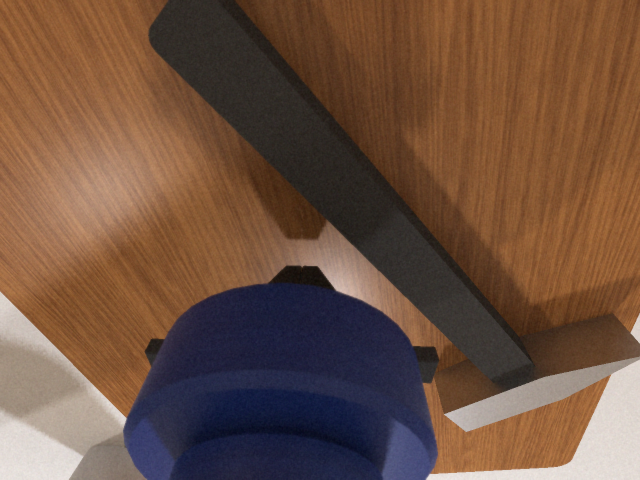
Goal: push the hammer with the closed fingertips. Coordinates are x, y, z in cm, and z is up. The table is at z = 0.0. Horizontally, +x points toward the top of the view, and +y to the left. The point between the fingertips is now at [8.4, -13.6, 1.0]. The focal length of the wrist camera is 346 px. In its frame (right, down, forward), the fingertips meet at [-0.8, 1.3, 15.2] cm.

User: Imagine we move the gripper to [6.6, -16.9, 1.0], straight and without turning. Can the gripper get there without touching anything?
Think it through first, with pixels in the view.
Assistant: Path of the gripper's tip: [302, 269] to [372, 299]
Height above the table: 1.0 cm to 1.0 cm
Nothing is in the way.
Answer: Yes
